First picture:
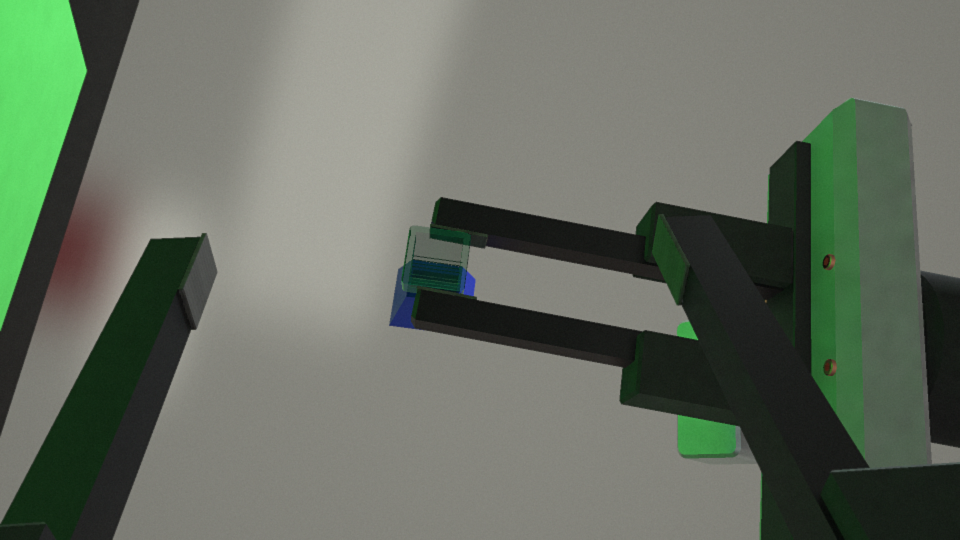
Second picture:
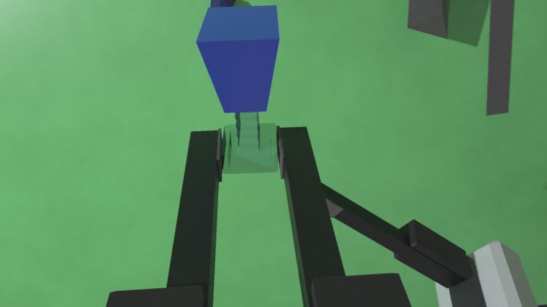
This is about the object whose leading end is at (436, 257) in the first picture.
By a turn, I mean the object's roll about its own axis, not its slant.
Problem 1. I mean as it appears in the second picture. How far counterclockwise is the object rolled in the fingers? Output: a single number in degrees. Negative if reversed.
-3

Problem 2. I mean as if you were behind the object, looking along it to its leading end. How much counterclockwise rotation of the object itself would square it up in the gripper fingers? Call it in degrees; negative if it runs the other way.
3

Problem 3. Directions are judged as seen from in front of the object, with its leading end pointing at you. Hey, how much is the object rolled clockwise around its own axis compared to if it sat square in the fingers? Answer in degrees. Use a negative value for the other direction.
-3

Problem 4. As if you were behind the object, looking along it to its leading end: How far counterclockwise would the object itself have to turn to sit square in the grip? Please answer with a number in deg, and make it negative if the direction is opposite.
3
